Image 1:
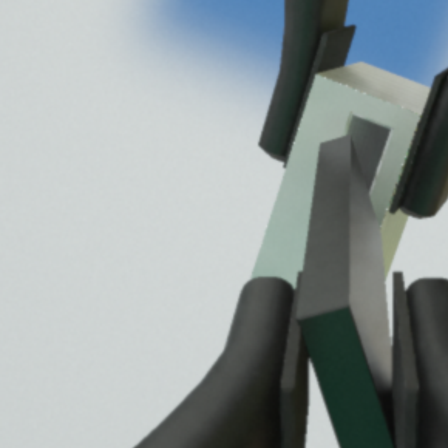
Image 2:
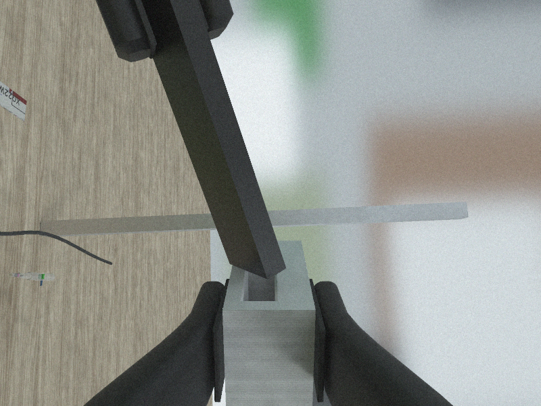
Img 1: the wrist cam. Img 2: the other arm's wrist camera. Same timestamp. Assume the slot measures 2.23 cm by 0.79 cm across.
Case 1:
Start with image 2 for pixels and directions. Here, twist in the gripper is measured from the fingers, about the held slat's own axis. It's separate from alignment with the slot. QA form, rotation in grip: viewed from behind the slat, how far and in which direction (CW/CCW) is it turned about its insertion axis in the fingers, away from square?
16° CCW
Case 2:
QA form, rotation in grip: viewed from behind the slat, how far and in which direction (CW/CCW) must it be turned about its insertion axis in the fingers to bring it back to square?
16° CW
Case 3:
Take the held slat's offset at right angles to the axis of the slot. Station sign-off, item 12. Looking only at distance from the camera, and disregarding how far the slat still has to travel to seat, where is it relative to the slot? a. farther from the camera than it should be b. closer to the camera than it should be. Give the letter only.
a
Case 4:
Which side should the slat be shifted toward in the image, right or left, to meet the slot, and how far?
Right, 1.0 mm
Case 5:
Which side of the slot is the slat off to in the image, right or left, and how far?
Left, 1.0 mm
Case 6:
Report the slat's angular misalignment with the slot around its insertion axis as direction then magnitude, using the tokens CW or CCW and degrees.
CCW 35
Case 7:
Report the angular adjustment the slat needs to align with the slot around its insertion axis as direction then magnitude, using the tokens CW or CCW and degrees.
CW 35
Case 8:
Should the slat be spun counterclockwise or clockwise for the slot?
Clockwise
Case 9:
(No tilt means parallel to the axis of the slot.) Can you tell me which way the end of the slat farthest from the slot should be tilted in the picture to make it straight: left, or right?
Right
